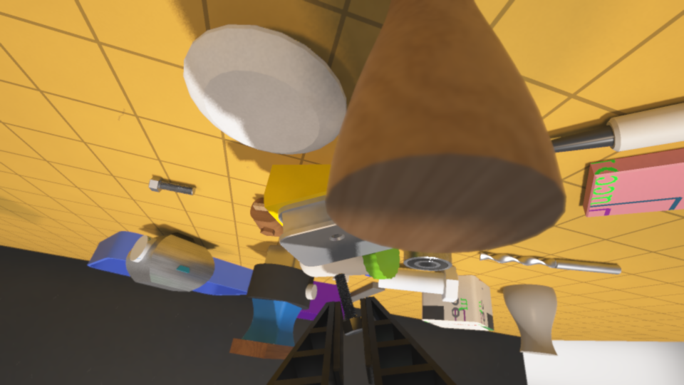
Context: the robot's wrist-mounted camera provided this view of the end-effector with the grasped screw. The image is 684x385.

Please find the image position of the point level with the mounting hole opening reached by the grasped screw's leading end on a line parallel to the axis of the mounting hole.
[333, 238]

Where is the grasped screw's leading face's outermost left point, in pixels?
[334, 276]

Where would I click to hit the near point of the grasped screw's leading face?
[339, 273]

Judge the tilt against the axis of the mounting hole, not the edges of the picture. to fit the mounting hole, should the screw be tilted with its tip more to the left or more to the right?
right

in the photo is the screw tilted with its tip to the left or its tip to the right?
left

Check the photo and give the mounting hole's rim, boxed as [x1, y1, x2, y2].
[331, 235, 342, 240]

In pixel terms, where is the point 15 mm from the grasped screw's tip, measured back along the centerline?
[349, 310]

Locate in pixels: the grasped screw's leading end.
[339, 275]

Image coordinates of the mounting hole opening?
[337, 237]

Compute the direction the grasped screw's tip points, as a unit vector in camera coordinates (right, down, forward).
[-0.27, -0.81, 0.51]

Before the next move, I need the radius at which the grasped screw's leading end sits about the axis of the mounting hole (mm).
2.0

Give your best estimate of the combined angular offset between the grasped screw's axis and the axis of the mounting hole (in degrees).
6
